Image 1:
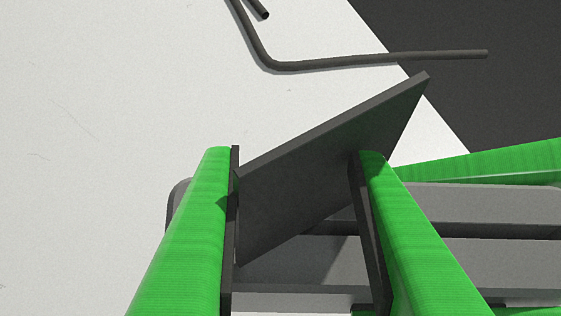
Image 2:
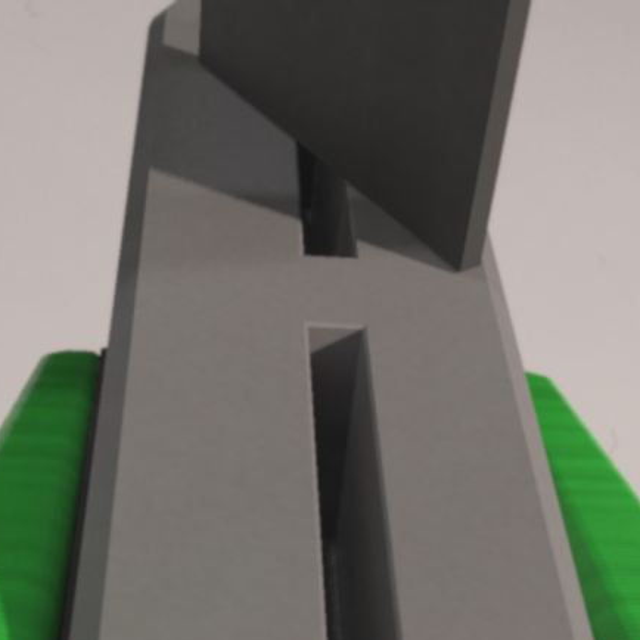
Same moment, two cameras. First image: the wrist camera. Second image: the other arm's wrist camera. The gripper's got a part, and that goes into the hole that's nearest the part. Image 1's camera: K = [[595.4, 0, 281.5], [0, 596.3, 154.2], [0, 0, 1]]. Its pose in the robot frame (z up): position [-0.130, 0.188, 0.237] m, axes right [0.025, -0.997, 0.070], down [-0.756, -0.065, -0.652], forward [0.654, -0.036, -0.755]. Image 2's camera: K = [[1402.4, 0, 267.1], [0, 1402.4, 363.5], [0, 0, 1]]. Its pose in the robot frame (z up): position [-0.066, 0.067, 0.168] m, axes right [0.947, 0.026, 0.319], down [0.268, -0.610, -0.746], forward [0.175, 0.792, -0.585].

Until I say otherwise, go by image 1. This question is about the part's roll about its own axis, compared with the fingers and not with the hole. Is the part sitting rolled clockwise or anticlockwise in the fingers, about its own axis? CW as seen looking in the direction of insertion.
anticlockwise
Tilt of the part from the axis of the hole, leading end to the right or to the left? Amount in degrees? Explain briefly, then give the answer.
Leading end at (306, 225)
50 mm back along its center line: (333, 132)
If it were straight, that would be at (333, 132)
The difference has a component of 0.0 px to the left
At about 5.61 px/mm, that's 0.0 / 5.61 = 0.0 mm
Its back end leans asin(0.0 / 50) = 0° that way
Answer: 0°
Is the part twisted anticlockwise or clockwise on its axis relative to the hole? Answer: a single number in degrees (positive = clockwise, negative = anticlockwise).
-32
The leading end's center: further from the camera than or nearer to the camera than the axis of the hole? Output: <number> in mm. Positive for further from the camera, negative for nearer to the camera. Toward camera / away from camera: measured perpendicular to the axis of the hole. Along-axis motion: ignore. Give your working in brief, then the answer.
Image 1: leading end at (306, 225), hole at (284, 226)
Image 2: leading end at (324, 155), hole at (318, 126)
Let g be the gap along the axis, d the offset away from image 1's camera, and s the offset to the right in image 1
s ≈ 5.2 mm
In image 1 it looks 1.3 mm out along the axis: 0.34 g + 0.94 d - 0.05 s = 1.3
In image 2 it looks -2.4 mm out along the axis: 0.88 g - 0.07 d - 0.46 s = -2.4
Solving: g = 0.1 mm, d = 1.6 mm
Answer: 1.6
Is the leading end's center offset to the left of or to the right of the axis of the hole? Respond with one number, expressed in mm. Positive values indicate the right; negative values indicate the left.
5.2
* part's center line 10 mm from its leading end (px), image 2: (335, 48)
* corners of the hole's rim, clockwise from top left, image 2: (289, 26), (329, 28), (355, 256), (303, 254)
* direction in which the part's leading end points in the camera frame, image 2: [-0.07, 0.79, 0.61]
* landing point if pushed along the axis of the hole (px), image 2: (324, 156)
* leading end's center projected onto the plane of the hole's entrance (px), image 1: (306, 225)
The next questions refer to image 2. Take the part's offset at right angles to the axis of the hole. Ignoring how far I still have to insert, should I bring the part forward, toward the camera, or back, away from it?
I should bring it back.
